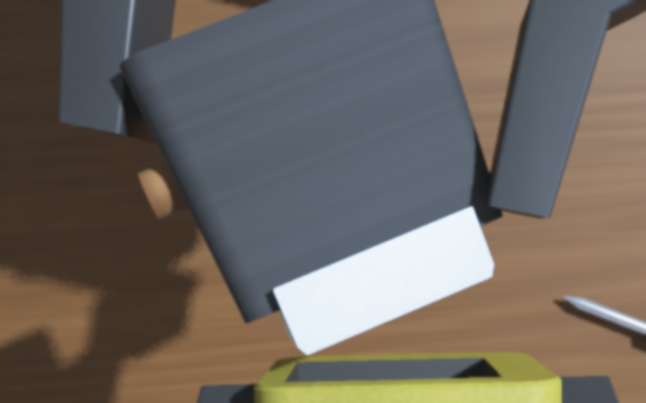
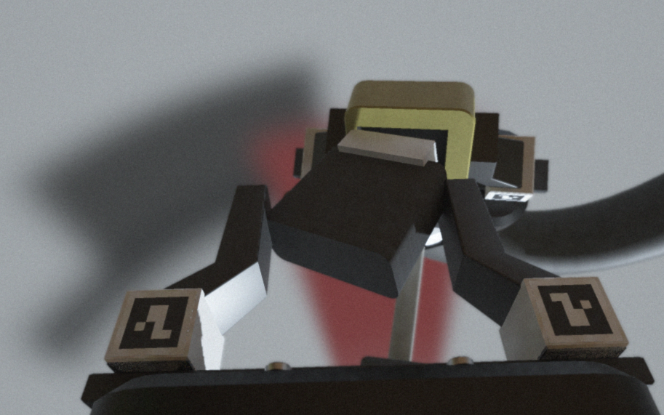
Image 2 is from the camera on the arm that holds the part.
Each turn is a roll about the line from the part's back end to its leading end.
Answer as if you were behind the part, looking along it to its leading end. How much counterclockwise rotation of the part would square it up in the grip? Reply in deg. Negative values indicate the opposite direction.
-14
